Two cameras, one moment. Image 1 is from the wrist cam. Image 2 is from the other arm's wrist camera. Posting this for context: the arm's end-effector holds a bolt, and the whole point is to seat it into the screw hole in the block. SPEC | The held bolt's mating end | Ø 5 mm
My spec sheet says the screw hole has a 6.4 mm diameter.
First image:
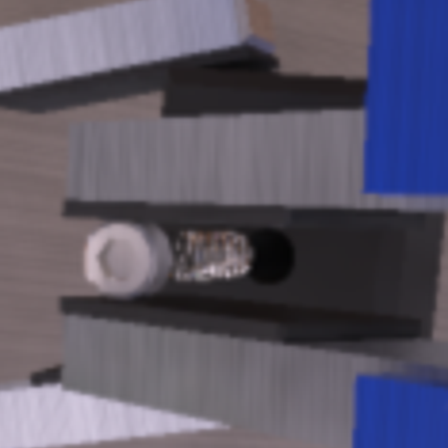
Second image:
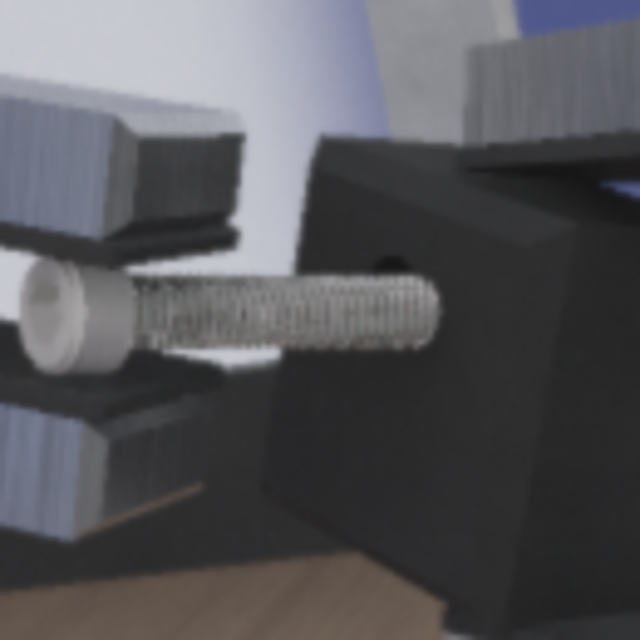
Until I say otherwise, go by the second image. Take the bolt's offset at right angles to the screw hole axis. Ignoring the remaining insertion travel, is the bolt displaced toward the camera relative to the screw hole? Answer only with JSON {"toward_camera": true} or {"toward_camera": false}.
{"toward_camera": true}
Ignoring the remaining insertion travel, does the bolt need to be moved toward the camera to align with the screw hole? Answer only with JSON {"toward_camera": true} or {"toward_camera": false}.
{"toward_camera": false}
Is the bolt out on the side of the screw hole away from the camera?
No
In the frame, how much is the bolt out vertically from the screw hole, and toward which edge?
0.9 mm, toward the bottom edge
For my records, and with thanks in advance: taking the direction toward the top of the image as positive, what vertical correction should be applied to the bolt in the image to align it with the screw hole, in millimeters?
+0.9 mm
